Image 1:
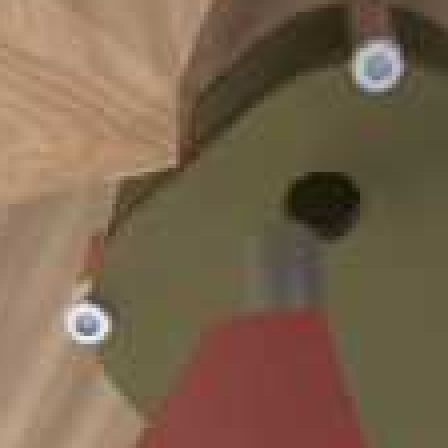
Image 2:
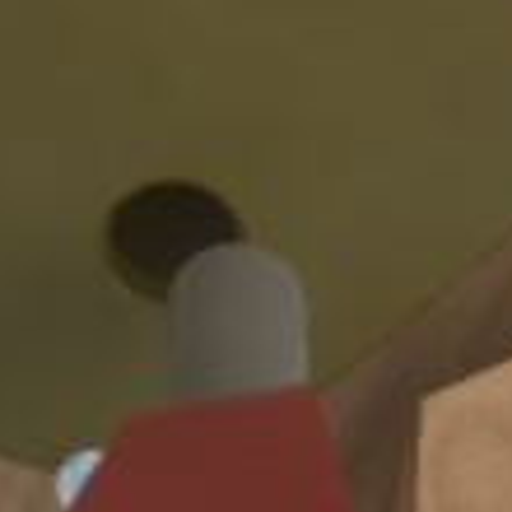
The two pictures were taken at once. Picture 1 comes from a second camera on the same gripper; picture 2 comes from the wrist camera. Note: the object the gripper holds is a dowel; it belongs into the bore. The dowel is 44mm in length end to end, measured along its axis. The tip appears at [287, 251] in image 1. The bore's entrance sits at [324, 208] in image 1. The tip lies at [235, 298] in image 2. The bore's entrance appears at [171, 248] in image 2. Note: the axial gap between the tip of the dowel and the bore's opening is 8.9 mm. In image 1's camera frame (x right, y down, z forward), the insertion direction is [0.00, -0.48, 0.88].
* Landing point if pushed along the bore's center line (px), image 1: [287, 216]
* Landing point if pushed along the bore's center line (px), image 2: [236, 234]
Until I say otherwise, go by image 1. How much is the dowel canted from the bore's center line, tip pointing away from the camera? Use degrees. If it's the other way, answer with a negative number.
0
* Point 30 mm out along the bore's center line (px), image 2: [154, 499]
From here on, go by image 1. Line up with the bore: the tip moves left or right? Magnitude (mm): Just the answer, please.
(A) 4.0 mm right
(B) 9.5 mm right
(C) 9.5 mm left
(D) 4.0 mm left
A
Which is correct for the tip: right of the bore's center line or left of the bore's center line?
Left
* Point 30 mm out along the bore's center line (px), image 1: [334, 347]
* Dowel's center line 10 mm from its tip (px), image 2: [235, 379]
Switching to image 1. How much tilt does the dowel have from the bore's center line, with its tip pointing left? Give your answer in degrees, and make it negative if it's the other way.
0
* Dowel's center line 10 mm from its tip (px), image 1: [288, 297]
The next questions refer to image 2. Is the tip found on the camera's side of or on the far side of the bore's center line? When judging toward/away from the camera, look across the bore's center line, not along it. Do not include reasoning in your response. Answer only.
Camera's side
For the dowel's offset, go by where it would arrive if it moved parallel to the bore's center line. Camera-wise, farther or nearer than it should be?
Nearer
